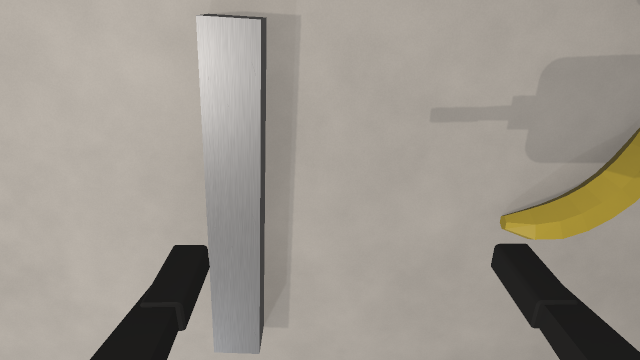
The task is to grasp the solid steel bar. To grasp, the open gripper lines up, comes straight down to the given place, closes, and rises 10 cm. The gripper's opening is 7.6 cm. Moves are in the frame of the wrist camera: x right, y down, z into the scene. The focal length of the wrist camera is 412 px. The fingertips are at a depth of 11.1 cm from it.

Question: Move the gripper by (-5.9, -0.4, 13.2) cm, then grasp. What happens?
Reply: It's held firmly, and lifts cleanly.

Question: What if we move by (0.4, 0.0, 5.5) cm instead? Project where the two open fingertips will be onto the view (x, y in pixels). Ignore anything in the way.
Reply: (255, 230) and (444, 230)

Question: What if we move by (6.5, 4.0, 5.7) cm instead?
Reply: (407, 327) and (592, 326)

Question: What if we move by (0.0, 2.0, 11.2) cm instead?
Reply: (265, 254) and (405, 253)

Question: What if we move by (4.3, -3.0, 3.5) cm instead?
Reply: (358, 153) and (572, 152)

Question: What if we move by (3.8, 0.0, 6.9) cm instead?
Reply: (338, 227) and (512, 226)

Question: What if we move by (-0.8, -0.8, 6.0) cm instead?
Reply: (228, 209) and (412, 209)

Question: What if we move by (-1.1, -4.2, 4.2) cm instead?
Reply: (209, 121) and (414, 121)
